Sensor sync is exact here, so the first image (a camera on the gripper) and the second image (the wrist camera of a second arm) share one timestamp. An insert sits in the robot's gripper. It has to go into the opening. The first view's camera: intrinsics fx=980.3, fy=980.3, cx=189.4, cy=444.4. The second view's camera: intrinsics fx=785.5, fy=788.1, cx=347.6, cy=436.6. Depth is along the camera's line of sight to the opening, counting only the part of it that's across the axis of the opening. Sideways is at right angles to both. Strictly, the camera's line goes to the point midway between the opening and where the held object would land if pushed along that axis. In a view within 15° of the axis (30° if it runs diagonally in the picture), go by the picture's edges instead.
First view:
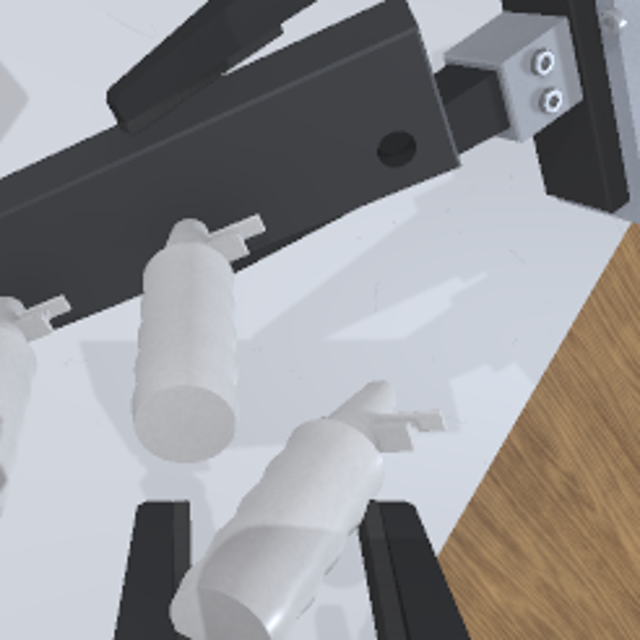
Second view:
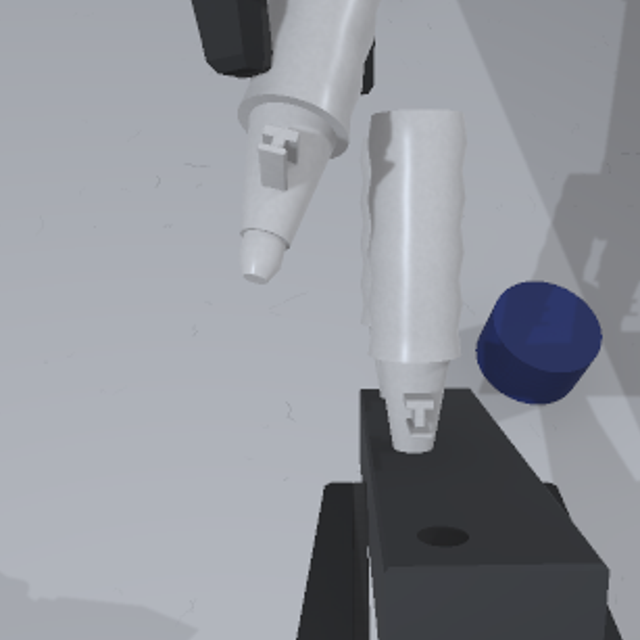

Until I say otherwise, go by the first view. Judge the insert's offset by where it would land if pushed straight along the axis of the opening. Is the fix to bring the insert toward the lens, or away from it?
Toward the lens, 23.3 mm.
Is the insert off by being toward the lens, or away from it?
Away from the lens, 23.3 mm.
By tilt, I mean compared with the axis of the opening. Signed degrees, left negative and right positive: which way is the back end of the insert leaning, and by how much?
-25°
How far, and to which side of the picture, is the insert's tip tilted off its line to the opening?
25° to the right
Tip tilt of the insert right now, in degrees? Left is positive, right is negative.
-25°
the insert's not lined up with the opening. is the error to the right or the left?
to the left
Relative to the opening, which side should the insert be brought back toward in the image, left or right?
Right
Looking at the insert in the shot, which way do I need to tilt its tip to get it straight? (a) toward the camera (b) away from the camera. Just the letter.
a
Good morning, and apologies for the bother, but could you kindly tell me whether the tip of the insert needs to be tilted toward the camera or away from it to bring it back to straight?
Toward
